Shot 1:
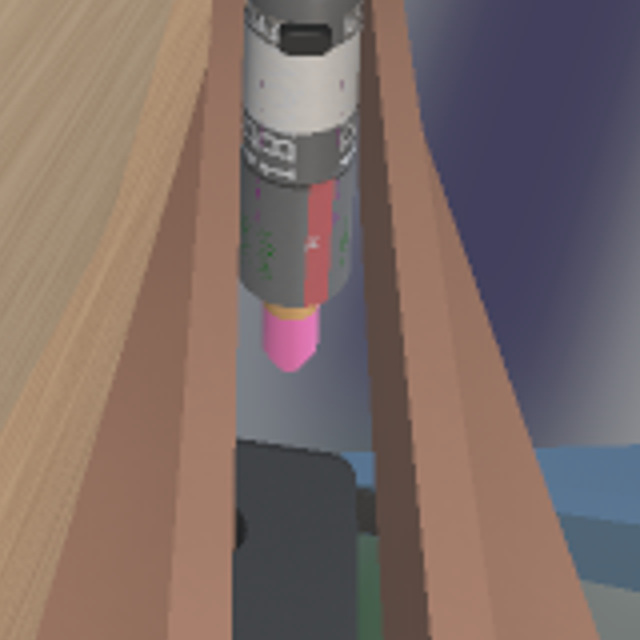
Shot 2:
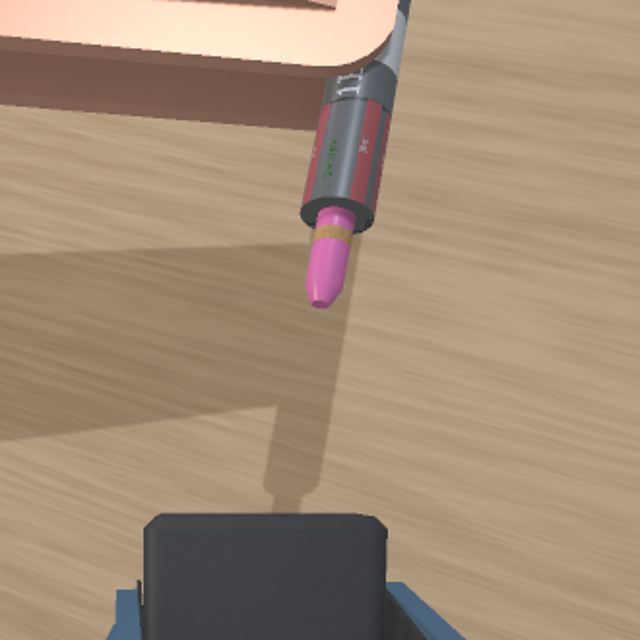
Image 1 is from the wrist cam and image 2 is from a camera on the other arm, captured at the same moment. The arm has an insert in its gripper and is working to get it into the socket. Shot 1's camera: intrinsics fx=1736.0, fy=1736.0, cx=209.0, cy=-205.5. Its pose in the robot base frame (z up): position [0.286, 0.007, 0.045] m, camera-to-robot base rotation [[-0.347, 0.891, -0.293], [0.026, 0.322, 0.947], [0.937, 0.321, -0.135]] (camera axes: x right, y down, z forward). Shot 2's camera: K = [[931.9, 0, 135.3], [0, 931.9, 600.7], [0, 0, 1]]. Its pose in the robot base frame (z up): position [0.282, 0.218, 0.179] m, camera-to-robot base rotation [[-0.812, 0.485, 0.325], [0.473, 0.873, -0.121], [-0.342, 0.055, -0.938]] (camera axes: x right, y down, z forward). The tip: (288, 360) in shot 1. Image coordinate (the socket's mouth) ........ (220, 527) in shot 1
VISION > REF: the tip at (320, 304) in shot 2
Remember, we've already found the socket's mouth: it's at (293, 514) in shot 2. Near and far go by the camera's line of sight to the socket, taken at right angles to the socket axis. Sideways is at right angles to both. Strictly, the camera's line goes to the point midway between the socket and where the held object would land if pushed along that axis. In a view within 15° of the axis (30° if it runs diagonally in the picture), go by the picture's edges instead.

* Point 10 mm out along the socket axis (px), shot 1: (242, 483)
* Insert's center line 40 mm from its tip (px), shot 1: (302, 27)
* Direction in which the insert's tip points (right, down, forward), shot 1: [-0.01, 0.85, 0.53]
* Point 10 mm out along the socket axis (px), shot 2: (295, 442)
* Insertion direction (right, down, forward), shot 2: [0.00, 0.99, 0.12]
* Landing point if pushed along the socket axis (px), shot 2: (316, 514)
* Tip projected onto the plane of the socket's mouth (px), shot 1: (221, 497)

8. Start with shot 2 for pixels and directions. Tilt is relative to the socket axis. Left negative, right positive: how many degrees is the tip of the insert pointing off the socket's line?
-9°

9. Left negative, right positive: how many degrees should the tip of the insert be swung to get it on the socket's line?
9°

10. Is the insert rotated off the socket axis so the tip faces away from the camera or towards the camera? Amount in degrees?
Towards, 13°
